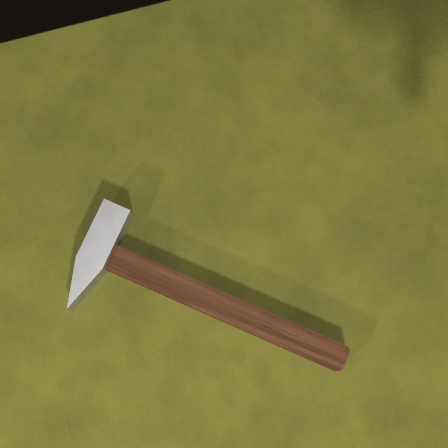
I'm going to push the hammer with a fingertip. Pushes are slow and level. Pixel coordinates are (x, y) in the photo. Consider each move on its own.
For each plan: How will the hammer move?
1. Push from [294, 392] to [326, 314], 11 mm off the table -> It slides, and turns counterclockwise by about 15° (seen from above).
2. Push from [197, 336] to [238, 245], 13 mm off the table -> It slides, and turns counterclockwise by about 35° (seen from above).
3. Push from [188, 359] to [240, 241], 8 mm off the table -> It slides, and turns counterclockwise by about 40° (seen from above).
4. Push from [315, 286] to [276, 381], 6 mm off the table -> It slides, and turns clockwise by about 20° (seen from above).
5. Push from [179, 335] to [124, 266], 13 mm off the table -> It slides, and turns counterclockwise by about 25° (seen from above).
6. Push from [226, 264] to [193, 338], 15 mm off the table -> It slides, and turns clockwise by about 30° (seen from above).
